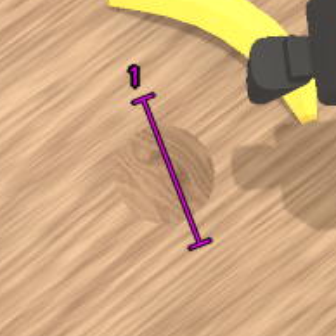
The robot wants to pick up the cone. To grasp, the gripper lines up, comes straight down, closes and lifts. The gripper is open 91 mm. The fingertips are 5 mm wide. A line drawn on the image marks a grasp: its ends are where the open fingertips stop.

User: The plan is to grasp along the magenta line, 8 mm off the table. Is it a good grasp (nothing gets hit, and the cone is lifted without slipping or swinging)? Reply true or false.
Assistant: false
